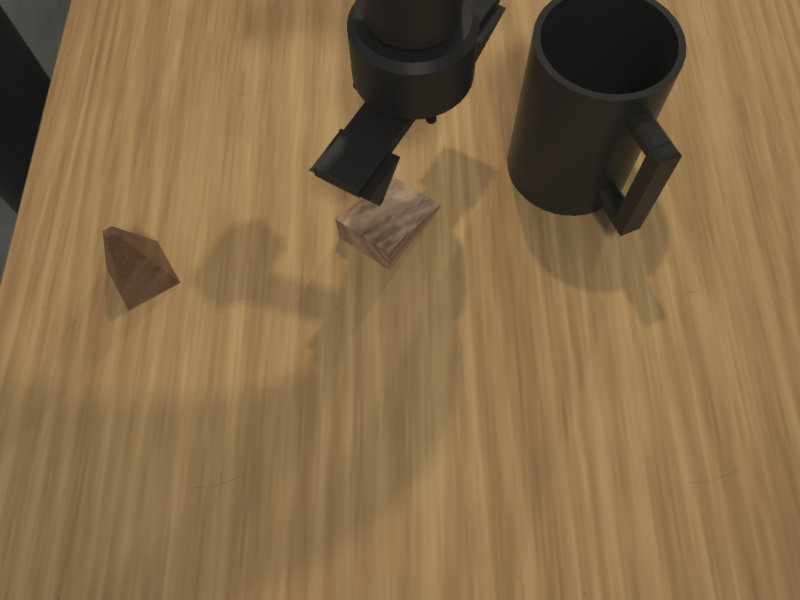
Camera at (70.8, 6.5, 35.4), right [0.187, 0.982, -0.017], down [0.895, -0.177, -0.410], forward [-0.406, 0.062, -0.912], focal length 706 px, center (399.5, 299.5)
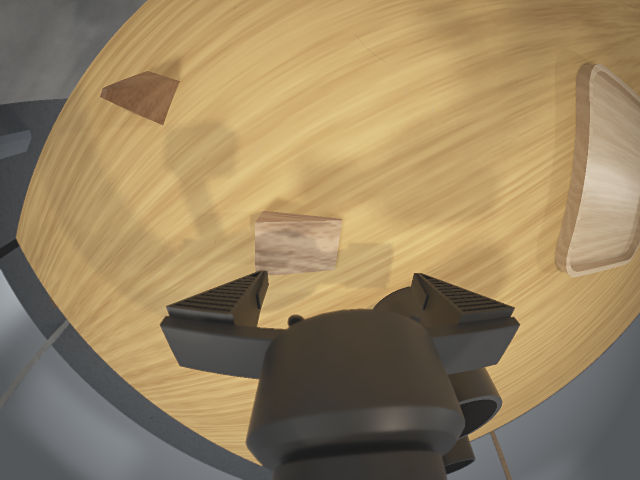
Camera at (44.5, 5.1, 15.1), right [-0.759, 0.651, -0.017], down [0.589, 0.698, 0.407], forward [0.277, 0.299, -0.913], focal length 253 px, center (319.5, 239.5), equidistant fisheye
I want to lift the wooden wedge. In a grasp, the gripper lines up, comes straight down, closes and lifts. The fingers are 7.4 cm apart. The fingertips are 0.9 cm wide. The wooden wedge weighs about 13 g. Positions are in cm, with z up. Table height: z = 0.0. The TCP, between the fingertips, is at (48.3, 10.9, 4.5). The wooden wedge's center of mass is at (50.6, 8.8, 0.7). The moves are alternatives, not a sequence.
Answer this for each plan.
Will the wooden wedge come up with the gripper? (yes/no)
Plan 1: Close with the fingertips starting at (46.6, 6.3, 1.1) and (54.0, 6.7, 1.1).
no
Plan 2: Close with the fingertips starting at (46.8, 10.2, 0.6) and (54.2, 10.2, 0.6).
no
